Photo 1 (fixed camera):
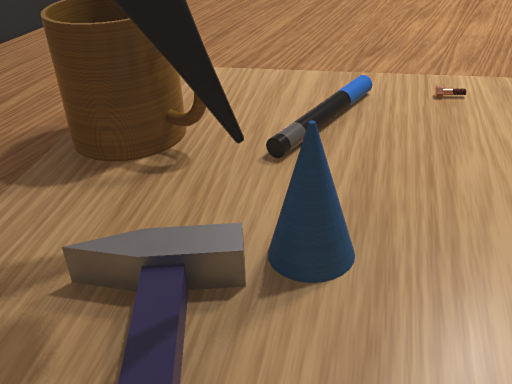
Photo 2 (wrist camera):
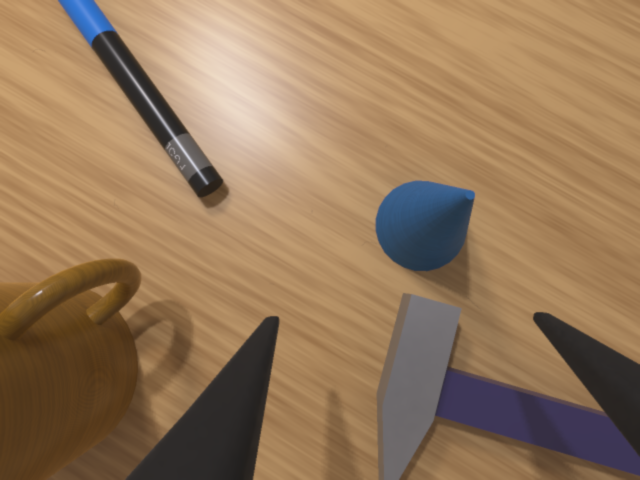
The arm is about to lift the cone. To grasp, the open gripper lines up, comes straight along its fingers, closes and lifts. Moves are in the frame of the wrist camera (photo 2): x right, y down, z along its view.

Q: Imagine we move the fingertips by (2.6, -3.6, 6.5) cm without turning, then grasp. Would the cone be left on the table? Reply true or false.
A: false

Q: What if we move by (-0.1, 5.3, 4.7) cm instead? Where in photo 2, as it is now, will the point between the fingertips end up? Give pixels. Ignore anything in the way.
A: (382, 421)

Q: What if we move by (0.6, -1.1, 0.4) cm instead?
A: (421, 283)
